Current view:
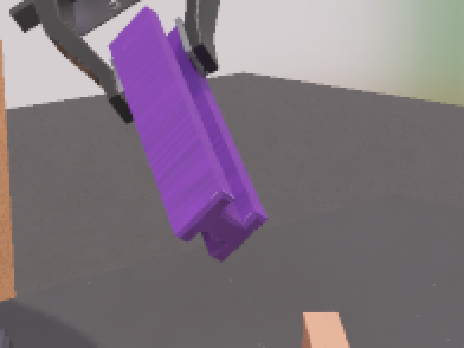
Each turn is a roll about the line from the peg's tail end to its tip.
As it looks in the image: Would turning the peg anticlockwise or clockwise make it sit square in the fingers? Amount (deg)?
17 deg clockwise

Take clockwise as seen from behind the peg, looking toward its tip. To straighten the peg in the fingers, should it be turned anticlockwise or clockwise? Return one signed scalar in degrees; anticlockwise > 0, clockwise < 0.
17

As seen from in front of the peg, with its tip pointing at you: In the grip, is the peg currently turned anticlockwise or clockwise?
Anticlockwise

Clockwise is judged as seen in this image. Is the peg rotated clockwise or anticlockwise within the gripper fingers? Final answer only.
Anticlockwise
